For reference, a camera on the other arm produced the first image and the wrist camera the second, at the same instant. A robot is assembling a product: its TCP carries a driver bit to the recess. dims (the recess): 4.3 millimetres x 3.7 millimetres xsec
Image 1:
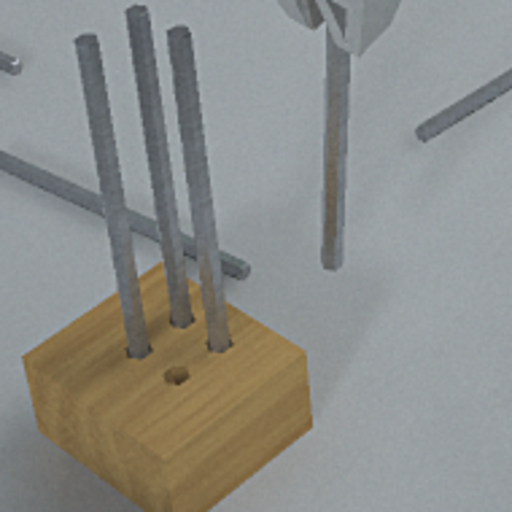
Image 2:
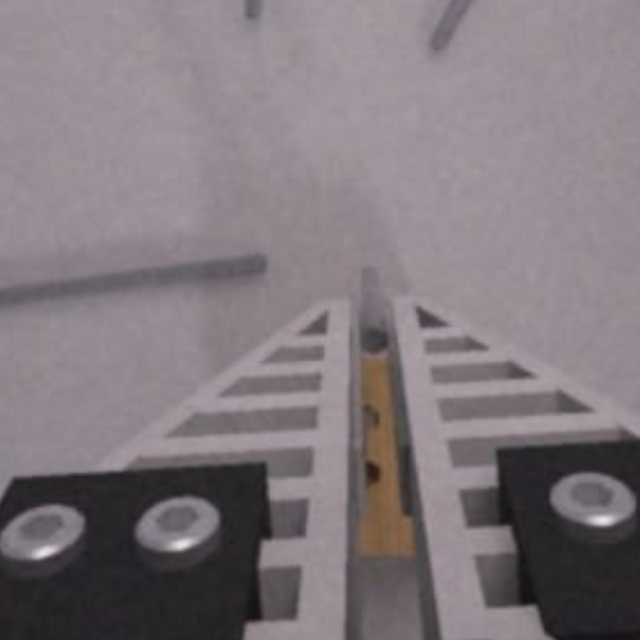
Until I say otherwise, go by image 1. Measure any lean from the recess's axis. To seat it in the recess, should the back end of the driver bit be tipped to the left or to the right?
left
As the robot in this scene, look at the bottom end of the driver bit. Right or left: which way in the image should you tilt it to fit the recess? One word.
right
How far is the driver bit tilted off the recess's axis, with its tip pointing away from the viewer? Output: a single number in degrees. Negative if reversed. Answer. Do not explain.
8
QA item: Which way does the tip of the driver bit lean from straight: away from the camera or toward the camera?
The tip leans 8° away from the camera.
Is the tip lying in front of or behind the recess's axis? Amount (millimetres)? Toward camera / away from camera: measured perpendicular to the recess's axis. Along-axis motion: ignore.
20.3 mm behind
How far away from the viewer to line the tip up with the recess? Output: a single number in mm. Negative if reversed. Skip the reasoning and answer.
-20.3
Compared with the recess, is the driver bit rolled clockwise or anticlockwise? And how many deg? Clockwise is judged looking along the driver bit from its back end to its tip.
0°
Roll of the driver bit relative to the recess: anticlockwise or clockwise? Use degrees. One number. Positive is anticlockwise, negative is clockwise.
0
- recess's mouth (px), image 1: x=176, y=375
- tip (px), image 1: x=331, y=264
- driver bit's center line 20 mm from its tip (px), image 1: x=334, y=174
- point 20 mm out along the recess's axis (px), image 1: x=160, y=272
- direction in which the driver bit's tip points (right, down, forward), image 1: [0.01, 0.69, 0.72]
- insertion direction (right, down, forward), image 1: [0.08, 0.78, 0.62]
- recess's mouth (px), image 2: x=369, y=473
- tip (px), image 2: x=369, y=274
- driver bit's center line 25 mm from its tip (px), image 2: x=371, y=295
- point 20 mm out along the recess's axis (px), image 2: x=349, y=510
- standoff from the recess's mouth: 0.4 mm
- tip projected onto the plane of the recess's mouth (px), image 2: x=369, y=274
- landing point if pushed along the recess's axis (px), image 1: x=331, y=266
